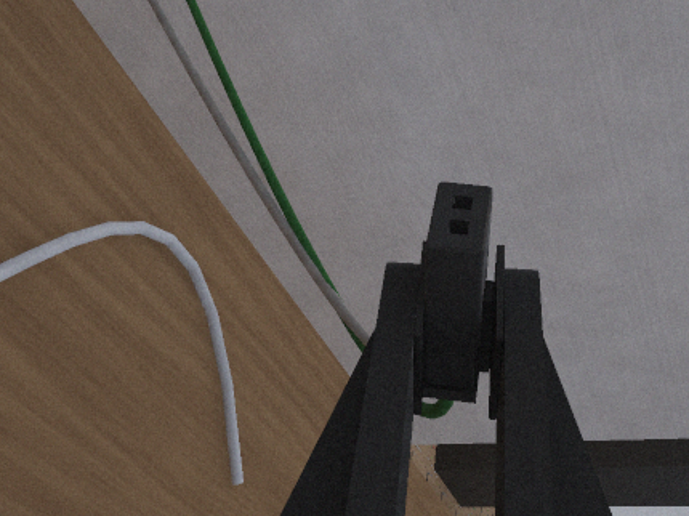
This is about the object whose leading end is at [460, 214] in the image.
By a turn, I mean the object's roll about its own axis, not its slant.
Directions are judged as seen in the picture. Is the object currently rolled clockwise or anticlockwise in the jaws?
clockwise
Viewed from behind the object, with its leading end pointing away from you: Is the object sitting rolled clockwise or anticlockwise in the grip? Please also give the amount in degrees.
anticlockwise, 4.6 deg
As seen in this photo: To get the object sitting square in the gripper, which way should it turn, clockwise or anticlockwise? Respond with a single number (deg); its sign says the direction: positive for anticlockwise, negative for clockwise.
+4.6
